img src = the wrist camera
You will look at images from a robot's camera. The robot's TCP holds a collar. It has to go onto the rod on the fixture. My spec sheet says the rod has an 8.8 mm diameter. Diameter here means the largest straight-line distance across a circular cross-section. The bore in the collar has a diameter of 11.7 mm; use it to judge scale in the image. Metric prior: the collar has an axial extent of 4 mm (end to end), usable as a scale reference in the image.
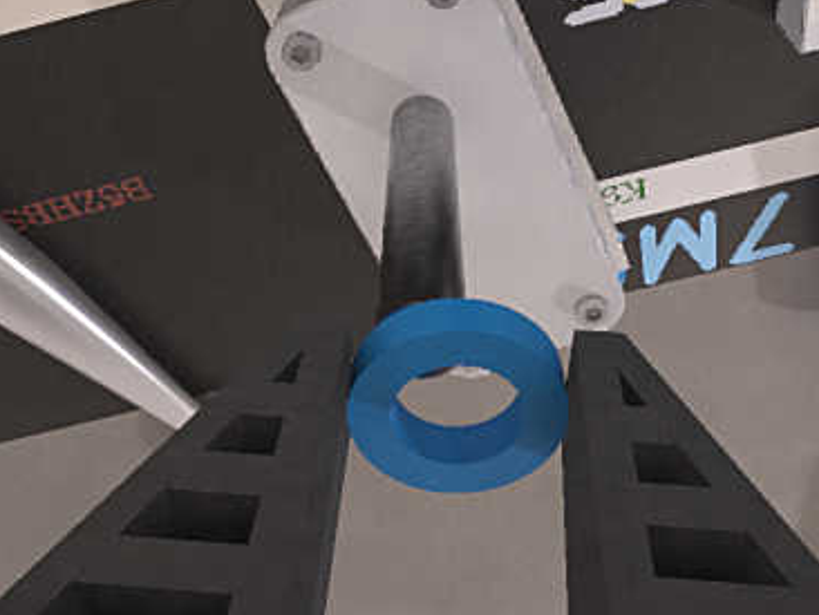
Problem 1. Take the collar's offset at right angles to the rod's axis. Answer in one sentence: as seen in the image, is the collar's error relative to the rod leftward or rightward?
Its error is rightward.
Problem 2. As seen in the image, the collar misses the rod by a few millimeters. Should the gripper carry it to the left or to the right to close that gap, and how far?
To the left, 3.1 mm
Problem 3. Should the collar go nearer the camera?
Yes
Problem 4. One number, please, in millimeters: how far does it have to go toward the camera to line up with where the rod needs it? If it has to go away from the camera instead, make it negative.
+2.5 mm
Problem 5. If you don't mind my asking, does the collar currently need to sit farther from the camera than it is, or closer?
closer
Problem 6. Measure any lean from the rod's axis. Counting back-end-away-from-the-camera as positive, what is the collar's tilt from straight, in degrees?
4 degrees
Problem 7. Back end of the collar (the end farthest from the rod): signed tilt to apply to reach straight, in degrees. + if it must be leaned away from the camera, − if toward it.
-4°
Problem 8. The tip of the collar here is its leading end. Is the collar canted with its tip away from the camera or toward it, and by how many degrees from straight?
Tip toward the camera, 4°
